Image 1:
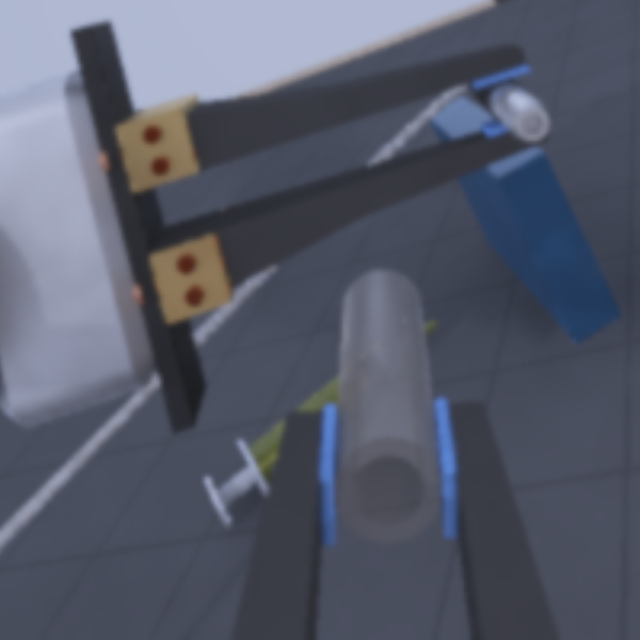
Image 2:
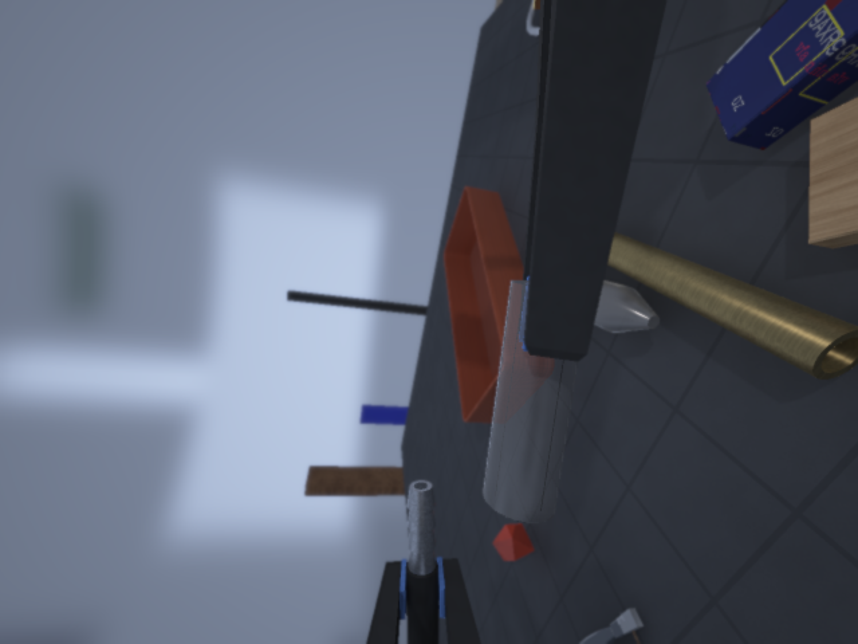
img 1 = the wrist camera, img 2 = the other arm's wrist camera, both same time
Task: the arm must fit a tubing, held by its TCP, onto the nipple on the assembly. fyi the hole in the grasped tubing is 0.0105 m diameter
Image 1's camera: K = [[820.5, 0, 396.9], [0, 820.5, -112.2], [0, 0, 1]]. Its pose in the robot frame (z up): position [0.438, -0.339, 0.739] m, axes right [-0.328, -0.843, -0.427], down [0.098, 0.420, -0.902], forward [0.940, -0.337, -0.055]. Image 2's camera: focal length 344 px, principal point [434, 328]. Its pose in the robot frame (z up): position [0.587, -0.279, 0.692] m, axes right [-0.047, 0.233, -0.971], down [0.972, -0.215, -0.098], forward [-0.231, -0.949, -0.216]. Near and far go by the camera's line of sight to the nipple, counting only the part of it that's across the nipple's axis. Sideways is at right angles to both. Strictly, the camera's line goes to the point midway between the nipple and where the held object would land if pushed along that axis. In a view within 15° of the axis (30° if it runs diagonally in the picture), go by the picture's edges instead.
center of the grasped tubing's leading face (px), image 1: [382, 307]
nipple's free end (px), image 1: [532, 123]
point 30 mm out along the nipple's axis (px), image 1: [564, 152]
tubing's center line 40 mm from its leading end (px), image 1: [387, 446]
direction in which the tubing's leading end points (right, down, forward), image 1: [-0.04, -0.04, 1.00]
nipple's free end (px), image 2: [420, 485]
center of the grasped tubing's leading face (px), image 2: [518, 500]
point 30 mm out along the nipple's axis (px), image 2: [419, 401]
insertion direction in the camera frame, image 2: [0.01, 1.00, 0.05]
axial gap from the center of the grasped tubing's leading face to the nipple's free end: 1.8 cm
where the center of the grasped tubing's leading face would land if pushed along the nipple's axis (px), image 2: [518, 576]
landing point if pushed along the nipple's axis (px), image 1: [380, 274]
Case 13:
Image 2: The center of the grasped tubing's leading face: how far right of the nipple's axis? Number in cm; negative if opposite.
2.7
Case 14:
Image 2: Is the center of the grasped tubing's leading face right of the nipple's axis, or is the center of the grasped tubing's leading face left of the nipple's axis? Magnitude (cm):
right, 2.7 cm
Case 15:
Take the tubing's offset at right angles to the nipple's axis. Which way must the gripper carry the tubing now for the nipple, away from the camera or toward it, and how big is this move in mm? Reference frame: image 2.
Away from the camera, 41 mm.
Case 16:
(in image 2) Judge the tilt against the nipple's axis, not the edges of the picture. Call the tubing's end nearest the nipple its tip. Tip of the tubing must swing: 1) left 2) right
2
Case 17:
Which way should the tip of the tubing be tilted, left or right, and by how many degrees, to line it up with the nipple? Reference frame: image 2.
Right, 7 degrees
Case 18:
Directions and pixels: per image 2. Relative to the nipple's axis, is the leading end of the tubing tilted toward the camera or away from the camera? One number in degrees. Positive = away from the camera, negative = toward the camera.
2
